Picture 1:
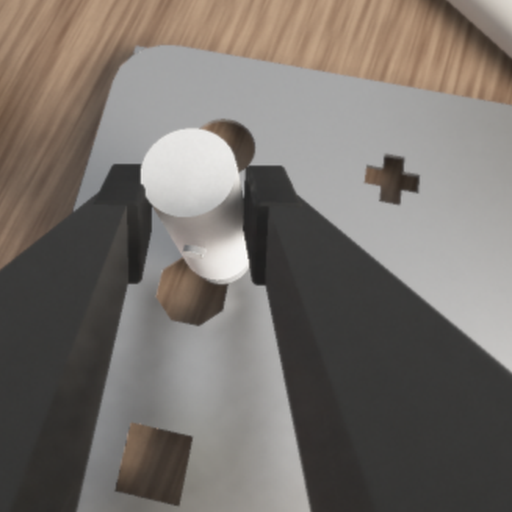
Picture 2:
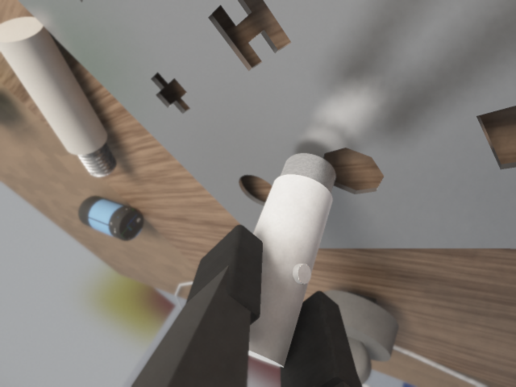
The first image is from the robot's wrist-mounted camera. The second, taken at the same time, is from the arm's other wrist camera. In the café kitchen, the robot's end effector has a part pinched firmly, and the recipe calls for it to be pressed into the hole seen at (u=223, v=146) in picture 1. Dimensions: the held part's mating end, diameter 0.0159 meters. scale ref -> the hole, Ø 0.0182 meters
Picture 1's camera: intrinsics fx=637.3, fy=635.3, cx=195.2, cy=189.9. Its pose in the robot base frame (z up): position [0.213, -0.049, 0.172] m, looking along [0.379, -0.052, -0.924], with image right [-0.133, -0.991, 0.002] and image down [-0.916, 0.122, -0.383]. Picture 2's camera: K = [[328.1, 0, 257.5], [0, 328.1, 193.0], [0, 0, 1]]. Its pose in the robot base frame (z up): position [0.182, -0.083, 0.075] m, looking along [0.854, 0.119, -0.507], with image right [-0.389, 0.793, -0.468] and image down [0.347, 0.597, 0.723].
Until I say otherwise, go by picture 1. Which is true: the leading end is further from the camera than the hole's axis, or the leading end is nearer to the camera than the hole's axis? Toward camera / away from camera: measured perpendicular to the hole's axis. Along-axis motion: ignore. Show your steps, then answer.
Picture 1: leading end at (222, 255), hole at (223, 146)
Picture 2: leading end at (310, 169), hole at (258, 191)
Let g be the gap along the axis, d the offset away from picture 1's camera, and s the offset to the right in picture 1
s ≈ 2.8 mm
In picture 1 it looks -28.3 mm out along the axis: 0.45 g + 0.89 d - 0.02 s = -28.3
In picture 2 it looks -14.4 mm out along the axis: 0.86 g + 0.47 d - 0.19 s = -14.4
Solving: g = 1.7 mm, d = -32.6 mm
=> nearer
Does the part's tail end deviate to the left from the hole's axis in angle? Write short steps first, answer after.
Leading end at (222, 255)
50 mm back along its center line: (191, 180)
If it were straight, that would be at (232, 179)
The difference has a component of 40.8 px to the left
At about 5.25 px/mm, that's 40.8 / 5.25 = 7.8 mm
Its tail end leans asin(7.8 / 50) = 9° that way, so its leading end points to the right
=> yes
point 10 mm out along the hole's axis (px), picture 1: (225, 130)
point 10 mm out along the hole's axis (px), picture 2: (246, 210)
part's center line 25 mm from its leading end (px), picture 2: (285, 241)
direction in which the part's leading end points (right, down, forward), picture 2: [0.35, -0.81, 0.46]
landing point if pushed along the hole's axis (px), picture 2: (313, 165)
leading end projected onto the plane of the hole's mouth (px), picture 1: (221, 257)
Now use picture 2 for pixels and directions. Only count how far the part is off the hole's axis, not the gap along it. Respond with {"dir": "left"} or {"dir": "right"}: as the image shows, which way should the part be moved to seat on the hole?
{"dir": "left"}
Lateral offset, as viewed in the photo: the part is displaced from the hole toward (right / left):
Right
